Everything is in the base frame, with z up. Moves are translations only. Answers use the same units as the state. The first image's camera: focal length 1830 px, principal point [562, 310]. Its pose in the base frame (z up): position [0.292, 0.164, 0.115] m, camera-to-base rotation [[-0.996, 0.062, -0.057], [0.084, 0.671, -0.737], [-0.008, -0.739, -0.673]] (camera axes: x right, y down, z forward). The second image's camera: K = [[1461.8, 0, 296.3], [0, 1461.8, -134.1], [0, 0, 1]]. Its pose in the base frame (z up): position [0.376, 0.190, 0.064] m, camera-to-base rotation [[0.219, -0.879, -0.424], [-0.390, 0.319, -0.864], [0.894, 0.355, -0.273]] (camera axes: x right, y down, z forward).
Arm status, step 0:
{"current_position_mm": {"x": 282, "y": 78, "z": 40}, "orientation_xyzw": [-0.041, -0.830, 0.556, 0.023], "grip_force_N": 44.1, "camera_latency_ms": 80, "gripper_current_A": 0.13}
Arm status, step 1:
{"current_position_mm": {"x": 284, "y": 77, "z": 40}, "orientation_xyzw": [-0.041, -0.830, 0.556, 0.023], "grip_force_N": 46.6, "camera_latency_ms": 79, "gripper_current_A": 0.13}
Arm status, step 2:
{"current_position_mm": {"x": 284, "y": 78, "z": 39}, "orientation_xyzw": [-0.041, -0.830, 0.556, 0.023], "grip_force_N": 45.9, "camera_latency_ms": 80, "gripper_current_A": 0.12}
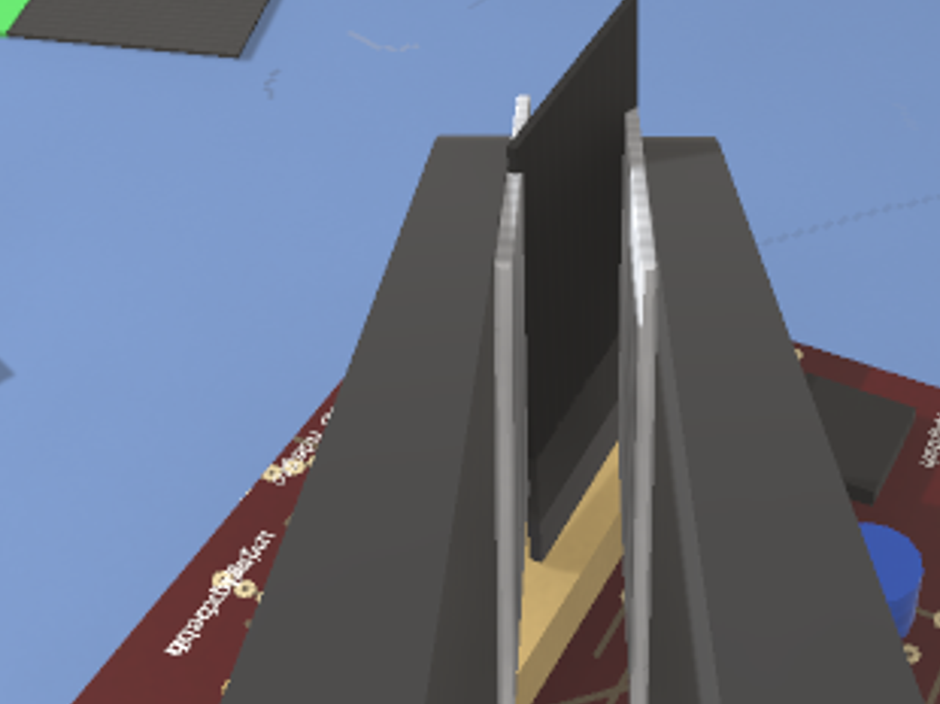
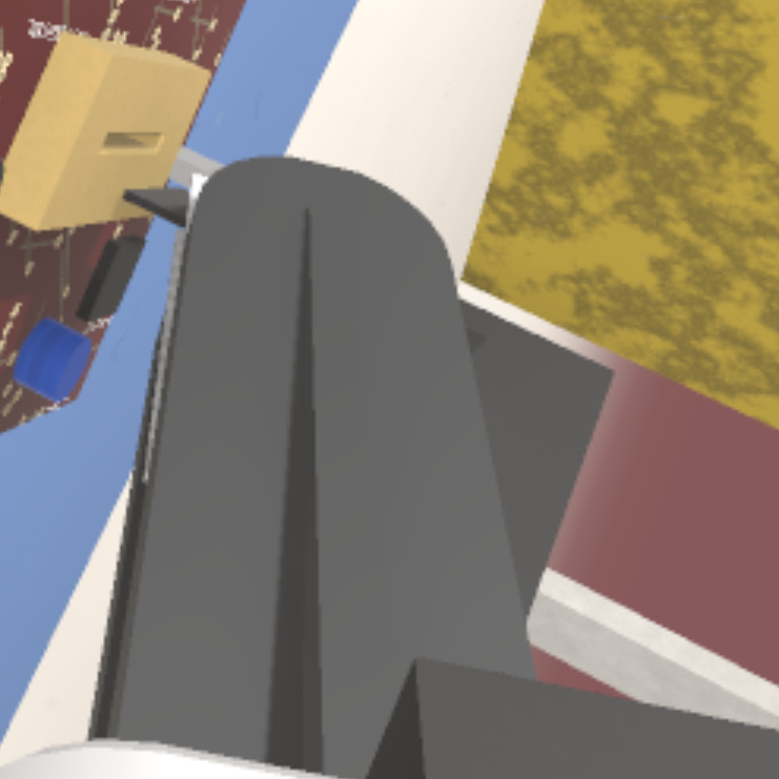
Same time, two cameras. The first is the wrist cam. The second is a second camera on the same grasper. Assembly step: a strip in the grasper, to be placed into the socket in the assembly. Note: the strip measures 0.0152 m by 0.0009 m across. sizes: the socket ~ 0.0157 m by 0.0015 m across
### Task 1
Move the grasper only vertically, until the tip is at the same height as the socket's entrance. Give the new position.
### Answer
{"x": 284, "y": 78, "z": 38}
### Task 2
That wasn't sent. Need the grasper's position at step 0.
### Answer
{"x": 282, "y": 78, "z": 40}
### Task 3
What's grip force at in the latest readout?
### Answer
45.9 N
